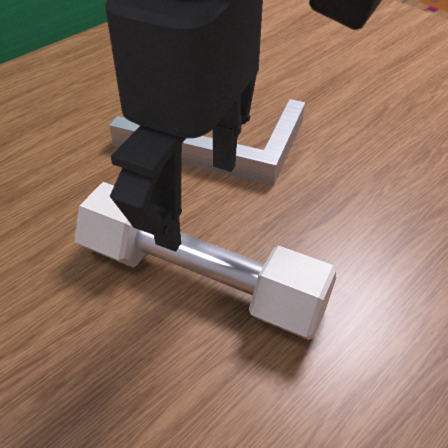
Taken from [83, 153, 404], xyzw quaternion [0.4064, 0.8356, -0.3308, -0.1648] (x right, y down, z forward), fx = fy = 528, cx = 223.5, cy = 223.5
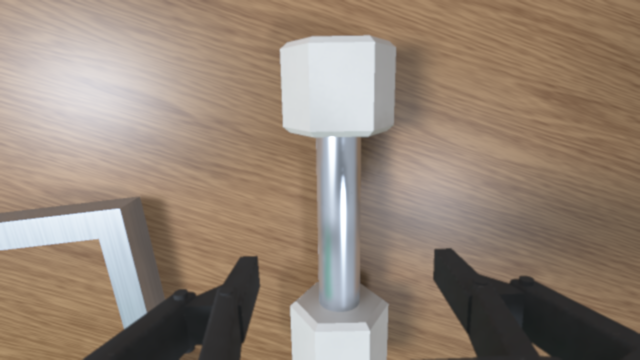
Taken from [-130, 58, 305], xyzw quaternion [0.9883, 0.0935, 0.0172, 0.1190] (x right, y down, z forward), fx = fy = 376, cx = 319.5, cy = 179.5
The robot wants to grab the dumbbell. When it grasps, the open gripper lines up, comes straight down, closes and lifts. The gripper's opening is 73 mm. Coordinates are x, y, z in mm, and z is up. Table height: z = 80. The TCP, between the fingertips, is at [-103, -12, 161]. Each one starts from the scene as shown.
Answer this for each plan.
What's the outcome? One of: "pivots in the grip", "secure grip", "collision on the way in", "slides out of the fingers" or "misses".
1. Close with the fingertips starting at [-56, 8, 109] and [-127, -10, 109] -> slides out of the fingers
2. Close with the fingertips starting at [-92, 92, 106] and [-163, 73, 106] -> slides out of the fingers
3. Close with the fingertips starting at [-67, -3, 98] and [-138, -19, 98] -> secure grip
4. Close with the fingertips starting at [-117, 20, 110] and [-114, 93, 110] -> collision on the way in
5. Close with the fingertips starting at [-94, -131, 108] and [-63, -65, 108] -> collision on the way in
